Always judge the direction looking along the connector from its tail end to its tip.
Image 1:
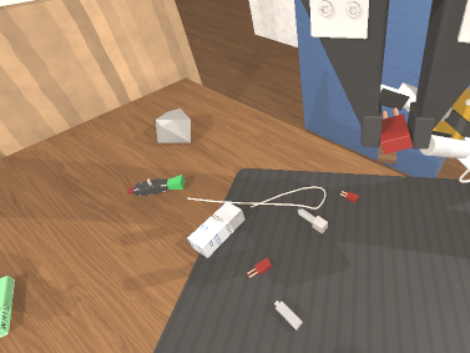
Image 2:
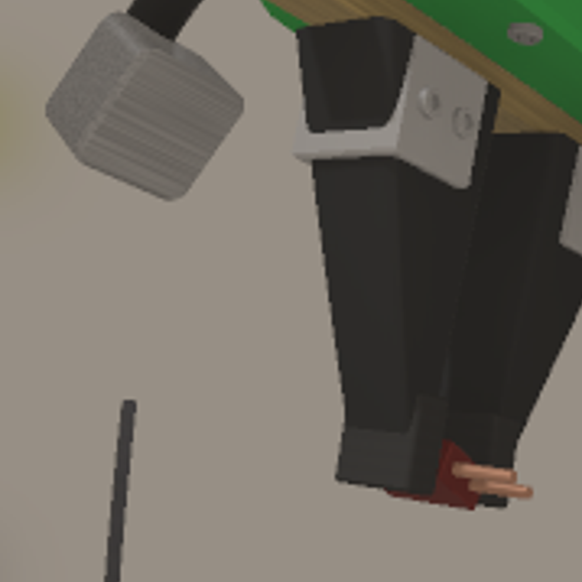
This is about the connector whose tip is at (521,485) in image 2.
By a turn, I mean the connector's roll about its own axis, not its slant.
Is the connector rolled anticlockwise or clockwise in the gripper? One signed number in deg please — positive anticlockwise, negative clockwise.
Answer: 20
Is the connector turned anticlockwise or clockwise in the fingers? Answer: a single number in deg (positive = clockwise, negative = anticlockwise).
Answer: -20
